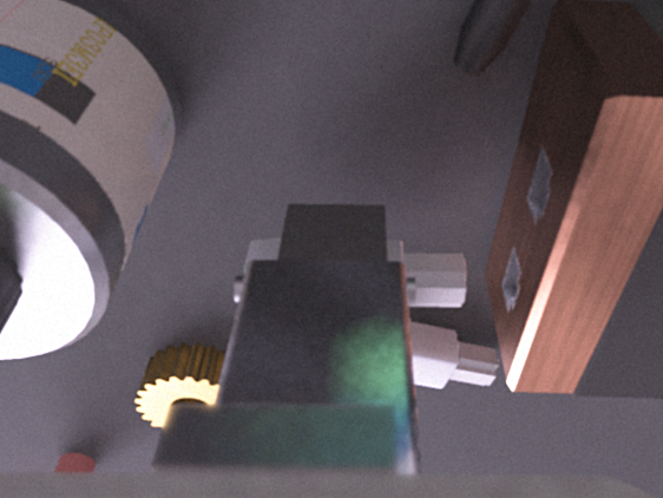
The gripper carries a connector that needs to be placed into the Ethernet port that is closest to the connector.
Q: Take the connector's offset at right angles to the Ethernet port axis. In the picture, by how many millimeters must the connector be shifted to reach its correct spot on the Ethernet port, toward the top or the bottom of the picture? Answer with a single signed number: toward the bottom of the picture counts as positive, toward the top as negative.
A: -0.8 mm

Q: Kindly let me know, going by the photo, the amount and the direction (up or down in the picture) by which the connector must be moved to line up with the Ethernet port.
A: Up, 0.8 mm
